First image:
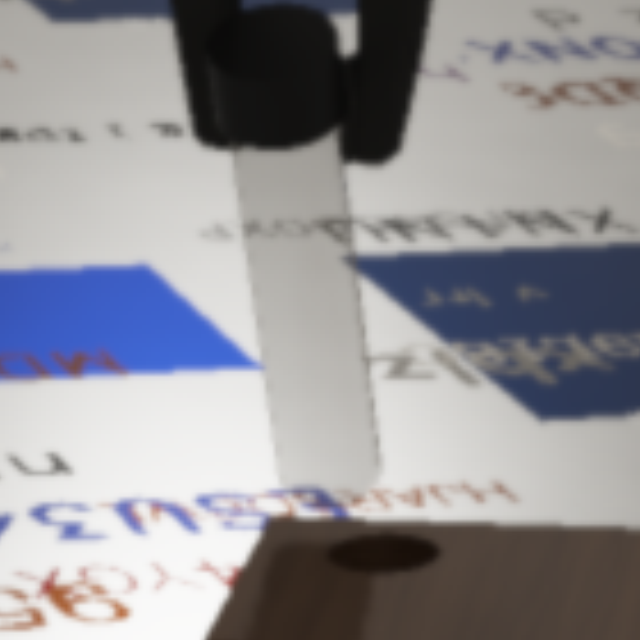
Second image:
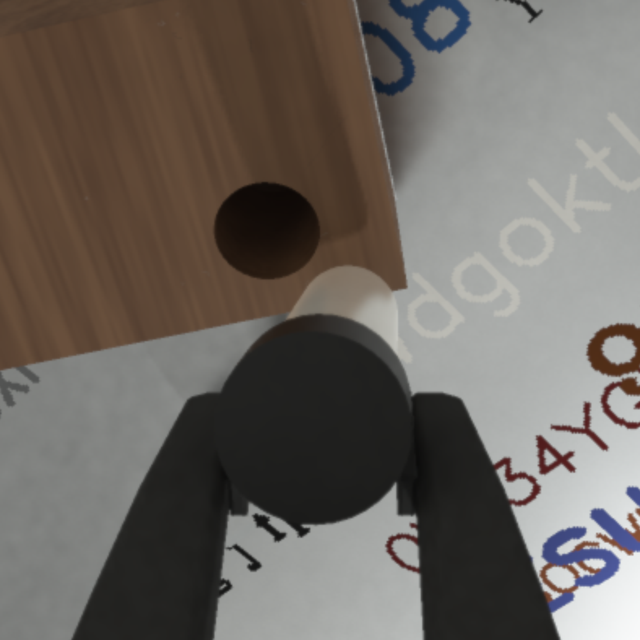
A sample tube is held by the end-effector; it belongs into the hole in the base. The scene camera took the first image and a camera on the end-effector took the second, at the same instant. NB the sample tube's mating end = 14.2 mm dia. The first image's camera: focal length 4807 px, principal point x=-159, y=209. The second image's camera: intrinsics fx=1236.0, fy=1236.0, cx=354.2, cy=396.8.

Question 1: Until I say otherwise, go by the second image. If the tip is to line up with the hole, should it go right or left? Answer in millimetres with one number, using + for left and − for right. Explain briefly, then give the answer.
Tip at x=348, y=314, hole at x=267, y=231
Gap along the axis ≈ 6.1 mm
Pushed straight in, it lands at x=347, y=294
Its miss has a component of 80.5 px right
Scale that way ≈ 6.92 px/mm
Offset = 80.5 / 6.92 = 11.6 mm
So: +11.6
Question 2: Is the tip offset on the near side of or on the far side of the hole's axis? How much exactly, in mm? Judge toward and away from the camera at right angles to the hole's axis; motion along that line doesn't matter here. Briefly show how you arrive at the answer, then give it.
The second image: tip at x=348, y=314, hole at x=267, y=231
The first image: tip at x=330, y=476, hole at x=383, y=553
Let g be the gap along the axis, d the offset away from the second image's camera, and s the offset to the right in the second image
s ≈ 11.6 mm
In the second image it looks 10.8 mm out along the axis: 0.42 g + 0.9 d - 0.07 s = 10.8
In the first image it looks 10.5 mm out along the axis: 0.94 g + 0.32 d + 0.14 s = 10.5
Solving: g = 6.0 mm, d = 10.1 mm
So: far side, 10.1 mm
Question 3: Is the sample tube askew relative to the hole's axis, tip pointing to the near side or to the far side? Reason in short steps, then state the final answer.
Tip at x=348, y=314
50 mm back along its center line: x=328, y=380
If it were straight, that would be at x=360, y=535
The difference has a component of 136.3 px to the near side
At about 7.71 px/mm, that's 136.3 / 7.71 = 17.7 mm
Its tail end leans asin(17.7 / 50) = 21° that way, so its tip points to the far side
So: far side
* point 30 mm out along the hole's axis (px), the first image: x=376, y=338
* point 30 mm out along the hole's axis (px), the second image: x=259, y=336
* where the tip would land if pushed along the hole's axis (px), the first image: x=332, y=518
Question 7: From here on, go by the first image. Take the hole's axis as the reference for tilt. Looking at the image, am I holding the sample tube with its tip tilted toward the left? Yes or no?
No
